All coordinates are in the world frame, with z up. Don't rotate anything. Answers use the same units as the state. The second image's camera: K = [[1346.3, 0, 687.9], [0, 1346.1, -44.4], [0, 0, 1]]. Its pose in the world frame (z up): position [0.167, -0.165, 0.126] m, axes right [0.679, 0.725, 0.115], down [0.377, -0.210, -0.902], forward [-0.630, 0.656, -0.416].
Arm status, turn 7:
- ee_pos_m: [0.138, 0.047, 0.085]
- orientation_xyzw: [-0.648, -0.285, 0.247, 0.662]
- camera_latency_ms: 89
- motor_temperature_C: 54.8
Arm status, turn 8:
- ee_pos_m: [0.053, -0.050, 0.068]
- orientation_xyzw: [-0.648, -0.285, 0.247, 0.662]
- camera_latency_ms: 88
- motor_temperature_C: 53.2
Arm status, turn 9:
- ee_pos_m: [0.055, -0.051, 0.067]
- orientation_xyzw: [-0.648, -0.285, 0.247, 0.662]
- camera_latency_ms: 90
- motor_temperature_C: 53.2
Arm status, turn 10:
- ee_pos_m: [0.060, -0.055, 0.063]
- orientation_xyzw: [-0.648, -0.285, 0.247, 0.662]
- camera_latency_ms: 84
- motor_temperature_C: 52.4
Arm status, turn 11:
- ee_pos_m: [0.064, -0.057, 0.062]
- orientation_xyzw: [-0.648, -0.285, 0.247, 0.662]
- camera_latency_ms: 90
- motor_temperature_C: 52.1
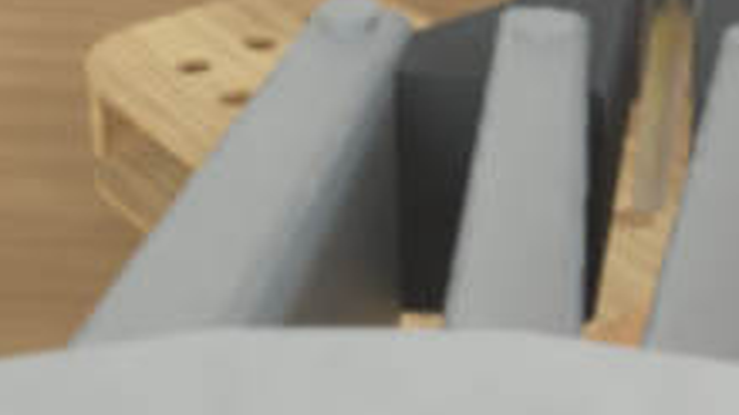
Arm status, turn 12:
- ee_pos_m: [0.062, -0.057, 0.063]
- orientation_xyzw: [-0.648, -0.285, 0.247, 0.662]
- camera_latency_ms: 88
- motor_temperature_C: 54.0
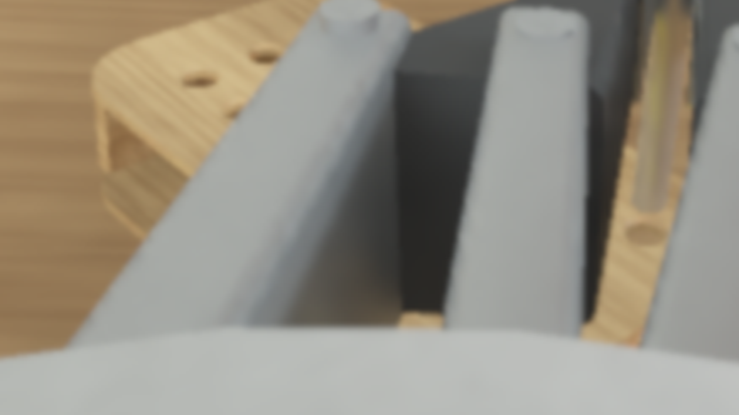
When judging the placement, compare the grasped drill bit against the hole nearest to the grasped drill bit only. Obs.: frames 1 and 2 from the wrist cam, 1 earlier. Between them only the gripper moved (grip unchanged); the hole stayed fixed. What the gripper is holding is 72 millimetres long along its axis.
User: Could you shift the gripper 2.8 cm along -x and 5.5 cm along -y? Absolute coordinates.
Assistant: [0.034, -0.112, 0.063]

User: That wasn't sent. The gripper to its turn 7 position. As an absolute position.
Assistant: [0.138, 0.047, 0.085]

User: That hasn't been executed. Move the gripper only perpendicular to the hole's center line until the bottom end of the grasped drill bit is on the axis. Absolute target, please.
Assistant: [0.062, -0.057, 0.063]
